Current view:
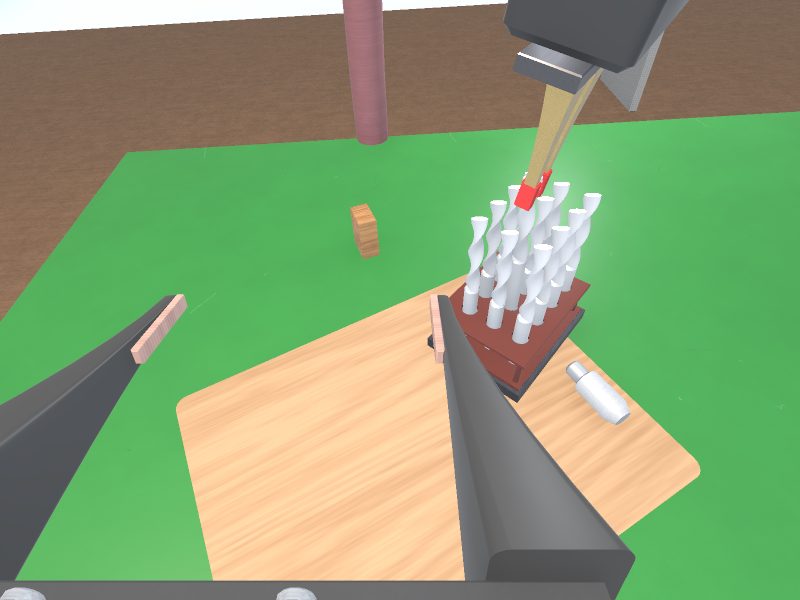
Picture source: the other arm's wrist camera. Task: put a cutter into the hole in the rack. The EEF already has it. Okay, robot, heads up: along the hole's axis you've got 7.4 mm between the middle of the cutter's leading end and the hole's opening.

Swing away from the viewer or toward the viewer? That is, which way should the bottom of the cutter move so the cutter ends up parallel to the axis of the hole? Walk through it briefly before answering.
Bottom at [510, 305]
50 mm back along its center line: [519, 253]
If it were straight, that would be at [521, 250]
The difference has a component of 3.7 px toward the viewer
At about 1.08 px/mm, that's 3.7 / 1.08 = 3.4 mm
Its top leans asin(3.4 / 50) = 4° that way, so its bottom points away from the viewer
Final answer: Toward
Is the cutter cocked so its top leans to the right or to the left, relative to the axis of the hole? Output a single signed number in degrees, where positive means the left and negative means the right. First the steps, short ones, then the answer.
Bottom at [510, 305]
50 mm back along its center line: [519, 253]
If it were straight, that would be at [521, 250]
The difference has a component of 1.7 px to the left
At about 1.71 px/mm, that's 1.7 / 1.71 = 1.0 mm
Its top leans asin(1.0 / 50) = 1° that way, so its bottom points to the right
Final answer: 1
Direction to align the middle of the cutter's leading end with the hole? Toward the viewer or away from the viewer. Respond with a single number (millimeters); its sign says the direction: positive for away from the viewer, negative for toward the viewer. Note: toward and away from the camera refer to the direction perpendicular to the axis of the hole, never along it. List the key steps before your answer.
Bottom at [510, 305], hole at [509, 305]
Gap along the axis ≈ 7.4 mm
Pushed straight in, it lands at [508, 312]
Its miss has a component of 7.5 px toward the viewer
Scale that way ≈ 1.04 px/mm
Offset = 7.5 / 1.04 = 7.2 mm
Final answer: 7.2
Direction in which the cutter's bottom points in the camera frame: [0.08, 0.63, 0.77]
